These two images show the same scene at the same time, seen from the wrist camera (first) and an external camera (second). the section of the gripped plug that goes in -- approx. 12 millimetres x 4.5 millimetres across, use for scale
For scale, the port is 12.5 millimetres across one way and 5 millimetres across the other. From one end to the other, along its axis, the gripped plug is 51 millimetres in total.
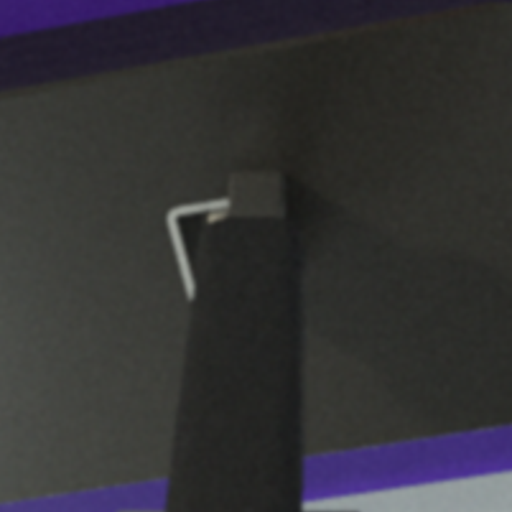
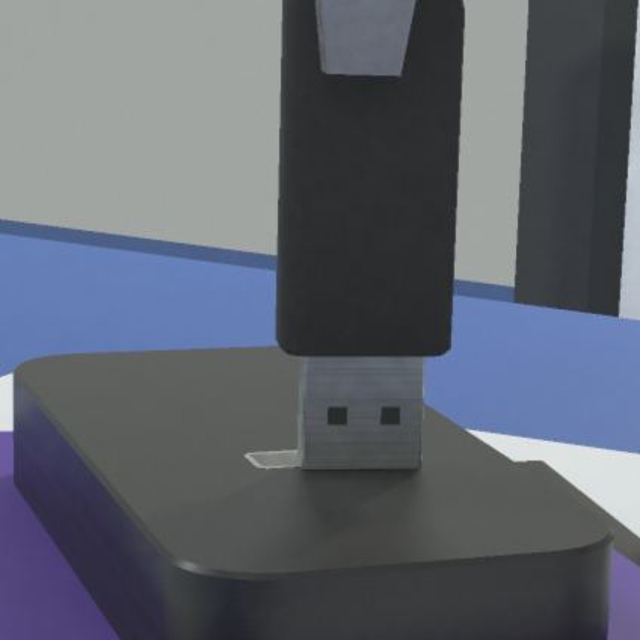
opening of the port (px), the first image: [217, 270]
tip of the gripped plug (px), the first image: [258, 232]
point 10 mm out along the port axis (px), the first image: [211, 332]
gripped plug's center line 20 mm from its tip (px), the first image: [250, 361]
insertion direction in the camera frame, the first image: [0.00, -0.54, 0.84]
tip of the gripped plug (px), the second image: [359, 465]
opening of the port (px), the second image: [314, 457]
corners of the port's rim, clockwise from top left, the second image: [248, 454], [364, 448], [380, 460], [262, 467]
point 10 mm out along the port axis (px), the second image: [317, 361]
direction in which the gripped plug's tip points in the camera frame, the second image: [-0.05, 0.97, 0.24]
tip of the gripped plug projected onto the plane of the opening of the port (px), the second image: [358, 466]
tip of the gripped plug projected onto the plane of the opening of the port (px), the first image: [258, 231]

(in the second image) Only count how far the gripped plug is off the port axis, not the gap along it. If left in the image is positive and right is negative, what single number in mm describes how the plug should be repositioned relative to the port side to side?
+4 mm

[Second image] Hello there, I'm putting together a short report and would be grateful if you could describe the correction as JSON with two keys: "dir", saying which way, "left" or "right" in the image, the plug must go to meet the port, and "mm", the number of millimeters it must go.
{"dir": "left", "mm": 4}

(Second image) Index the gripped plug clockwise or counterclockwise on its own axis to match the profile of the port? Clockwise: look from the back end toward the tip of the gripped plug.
counterclockwise

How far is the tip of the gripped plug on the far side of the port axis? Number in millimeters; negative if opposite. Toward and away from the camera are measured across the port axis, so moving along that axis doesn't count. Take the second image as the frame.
-3

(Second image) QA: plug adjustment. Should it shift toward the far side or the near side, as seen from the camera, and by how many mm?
Far side, 3 mm

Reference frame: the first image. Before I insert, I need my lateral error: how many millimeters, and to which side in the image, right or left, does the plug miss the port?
3 mm, right

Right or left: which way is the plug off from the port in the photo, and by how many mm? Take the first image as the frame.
Right, 3 mm
